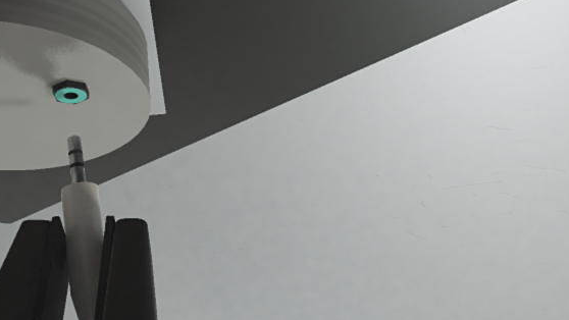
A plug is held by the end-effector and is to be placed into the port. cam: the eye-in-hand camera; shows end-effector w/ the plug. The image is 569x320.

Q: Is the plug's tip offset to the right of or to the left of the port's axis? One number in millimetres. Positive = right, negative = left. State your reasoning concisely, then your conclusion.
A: Leading end at [73, 137], port at [70, 95]
Gap along the axis ≈ 8.8 mm
Pushed straight in, it lands at [74, 106]
Its miss has a component of 3.6 px right
Scale that way ≈ 3.93 px/mm
Offset = 3.6 / 3.93 = 0.9 mm
Answer: +0.9
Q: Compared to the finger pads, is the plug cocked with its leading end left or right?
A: Left
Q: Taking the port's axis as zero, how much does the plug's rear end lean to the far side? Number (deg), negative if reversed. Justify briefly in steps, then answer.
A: If it were straight, the plug would be seen about 65° from end-on
It's seen about 64° from end-on
Its rear end leans 65 - 64 = 1° to the near side, so its leading end points to the far side
Answer: -1
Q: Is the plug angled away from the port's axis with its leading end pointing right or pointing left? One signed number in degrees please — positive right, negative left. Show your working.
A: Leading end at [73, 137]
30 mm back along its center line: [86, 254]
If it were straight, that would be at [72, 256]
The difference has a component of 14.5 px right
At about 4.4 px/mm, that's 14.5 / 4.4 = 3.3 mm
Its rear end leans asin(3.3 / 30) = 6° that way, so its leading end points left
Answer: -6
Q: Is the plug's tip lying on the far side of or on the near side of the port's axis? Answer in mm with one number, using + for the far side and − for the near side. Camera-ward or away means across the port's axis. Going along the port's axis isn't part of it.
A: +5.9
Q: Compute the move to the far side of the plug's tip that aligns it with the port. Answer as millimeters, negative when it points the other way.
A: -5.9
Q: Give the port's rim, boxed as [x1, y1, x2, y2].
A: [63, 92, 78, 99]
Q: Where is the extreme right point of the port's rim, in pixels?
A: [78, 95]
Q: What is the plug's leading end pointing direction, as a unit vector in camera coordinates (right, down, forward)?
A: [-0.16, -0.87, 0.47]
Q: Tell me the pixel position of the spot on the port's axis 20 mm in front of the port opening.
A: [69, 169]
